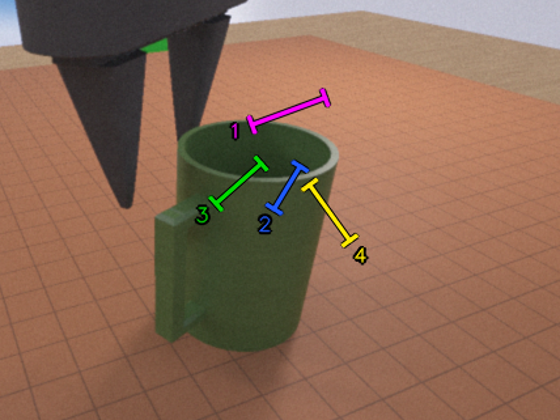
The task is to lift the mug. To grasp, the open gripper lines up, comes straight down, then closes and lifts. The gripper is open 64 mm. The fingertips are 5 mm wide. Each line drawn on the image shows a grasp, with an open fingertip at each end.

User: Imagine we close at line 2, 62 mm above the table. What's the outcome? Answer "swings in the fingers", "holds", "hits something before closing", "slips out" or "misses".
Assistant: holds
